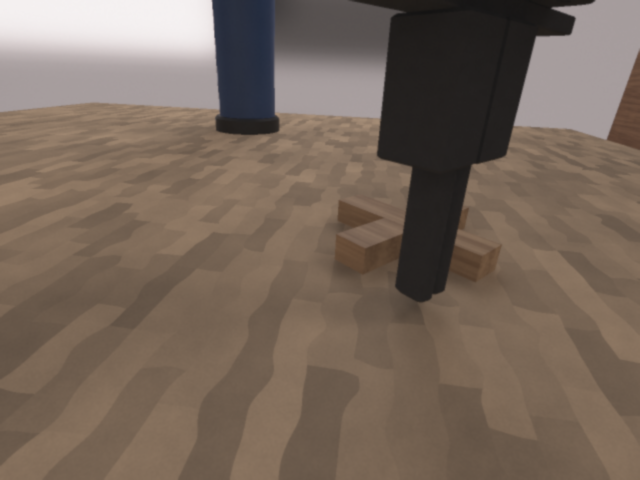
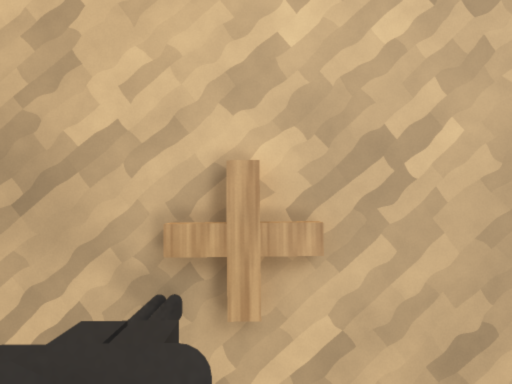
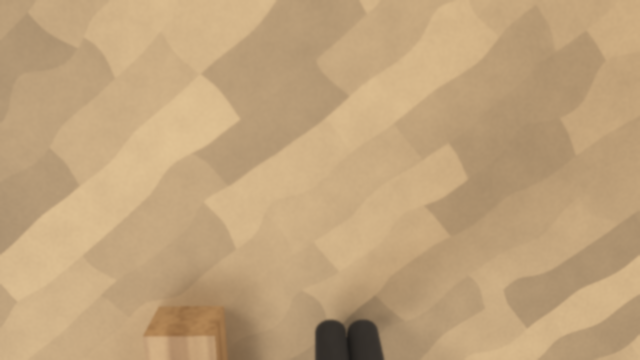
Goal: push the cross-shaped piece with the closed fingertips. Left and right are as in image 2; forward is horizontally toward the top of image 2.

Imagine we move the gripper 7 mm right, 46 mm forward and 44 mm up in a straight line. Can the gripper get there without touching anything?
Yes.
